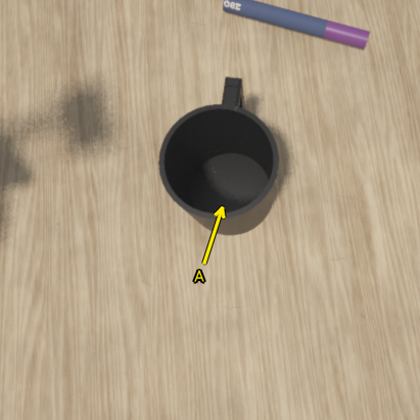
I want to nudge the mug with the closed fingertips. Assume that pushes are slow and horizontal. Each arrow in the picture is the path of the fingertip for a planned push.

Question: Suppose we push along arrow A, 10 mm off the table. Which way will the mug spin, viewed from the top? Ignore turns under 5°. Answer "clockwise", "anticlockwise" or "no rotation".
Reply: no rotation
